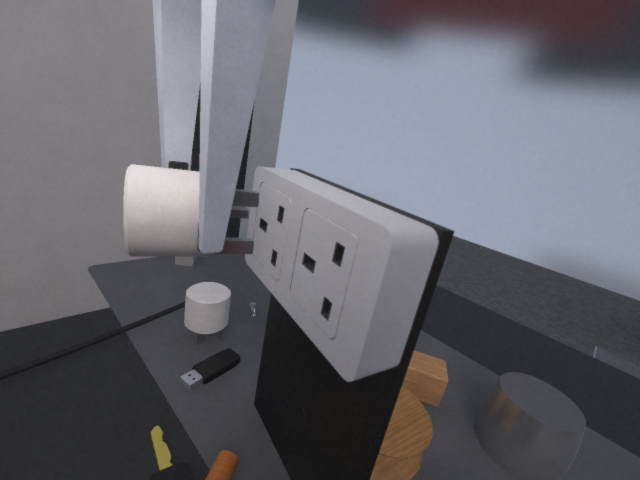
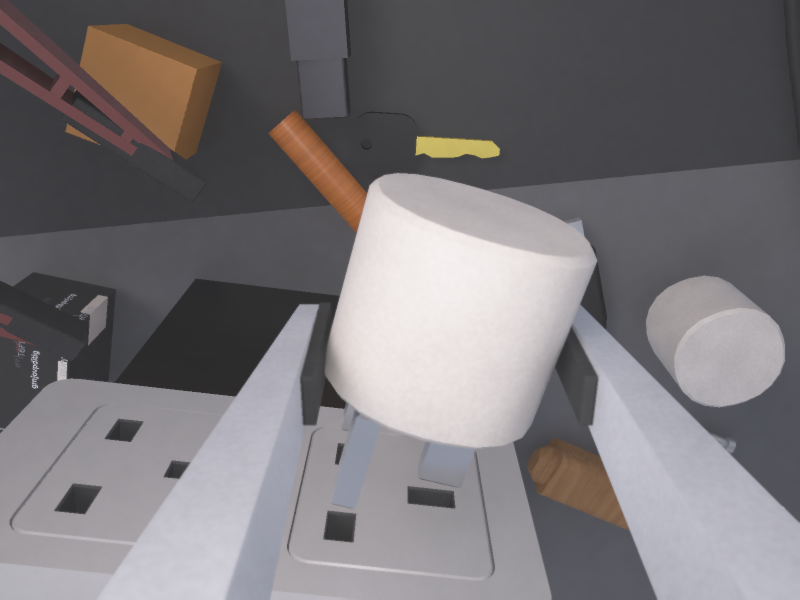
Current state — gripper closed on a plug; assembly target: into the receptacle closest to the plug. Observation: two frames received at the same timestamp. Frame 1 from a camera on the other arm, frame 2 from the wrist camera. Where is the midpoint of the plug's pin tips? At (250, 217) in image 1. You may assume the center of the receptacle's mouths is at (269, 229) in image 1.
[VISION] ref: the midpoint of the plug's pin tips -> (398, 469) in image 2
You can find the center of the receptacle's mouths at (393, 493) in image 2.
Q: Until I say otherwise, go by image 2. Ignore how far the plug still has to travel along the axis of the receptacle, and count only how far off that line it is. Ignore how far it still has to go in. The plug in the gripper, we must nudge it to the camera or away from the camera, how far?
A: Away from the camera, 6.6 mm.

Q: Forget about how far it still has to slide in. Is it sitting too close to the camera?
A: Yes

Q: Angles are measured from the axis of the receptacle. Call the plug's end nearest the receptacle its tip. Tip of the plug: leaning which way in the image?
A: Left

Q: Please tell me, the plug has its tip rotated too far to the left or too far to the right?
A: Too far to the left.

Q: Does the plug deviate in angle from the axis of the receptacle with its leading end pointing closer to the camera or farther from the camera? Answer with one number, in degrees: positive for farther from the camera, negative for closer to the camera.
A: -1

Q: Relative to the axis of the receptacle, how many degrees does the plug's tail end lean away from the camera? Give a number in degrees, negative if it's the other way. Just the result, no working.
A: 1
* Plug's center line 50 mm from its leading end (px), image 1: (128, 210)
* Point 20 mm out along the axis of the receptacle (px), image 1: (229, 230)
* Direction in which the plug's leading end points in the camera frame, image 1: [0.90, 0.02, 0.43]
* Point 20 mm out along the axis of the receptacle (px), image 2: (406, 405)
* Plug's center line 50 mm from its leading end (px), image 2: (484, 211)
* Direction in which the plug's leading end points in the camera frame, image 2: [-0.27, 0.90, 0.35]
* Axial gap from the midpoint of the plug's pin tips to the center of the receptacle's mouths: 10.5 mm
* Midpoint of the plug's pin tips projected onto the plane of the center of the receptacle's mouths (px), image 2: (391, 515)
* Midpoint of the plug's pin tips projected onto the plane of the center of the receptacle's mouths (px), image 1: (271, 217)

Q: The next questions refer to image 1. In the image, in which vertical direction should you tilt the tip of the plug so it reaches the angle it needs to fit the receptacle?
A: Up

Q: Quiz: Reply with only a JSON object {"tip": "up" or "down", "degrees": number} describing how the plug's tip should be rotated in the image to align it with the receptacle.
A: {"tip": "up", "degrees": 2}
